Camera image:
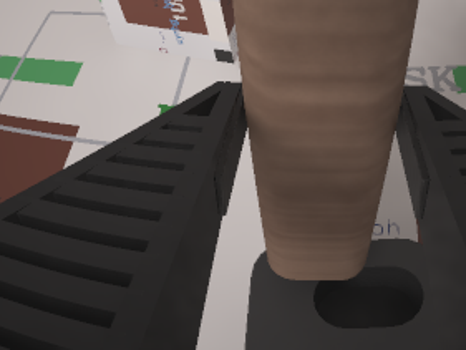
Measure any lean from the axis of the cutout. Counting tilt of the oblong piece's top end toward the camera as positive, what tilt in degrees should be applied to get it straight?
4°
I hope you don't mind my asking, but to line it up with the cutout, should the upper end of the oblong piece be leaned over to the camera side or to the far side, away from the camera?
Camera side
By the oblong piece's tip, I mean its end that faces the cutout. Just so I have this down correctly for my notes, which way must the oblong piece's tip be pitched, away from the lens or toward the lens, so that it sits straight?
Away
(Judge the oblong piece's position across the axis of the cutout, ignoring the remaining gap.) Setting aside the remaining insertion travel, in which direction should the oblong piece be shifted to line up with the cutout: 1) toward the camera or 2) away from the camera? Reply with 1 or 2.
1
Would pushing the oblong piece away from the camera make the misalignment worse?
Yes
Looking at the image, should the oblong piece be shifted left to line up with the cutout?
No
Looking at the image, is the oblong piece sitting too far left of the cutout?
Yes
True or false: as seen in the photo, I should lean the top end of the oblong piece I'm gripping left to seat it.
True
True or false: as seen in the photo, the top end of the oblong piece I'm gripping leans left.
False
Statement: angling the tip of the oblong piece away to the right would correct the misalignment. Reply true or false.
true
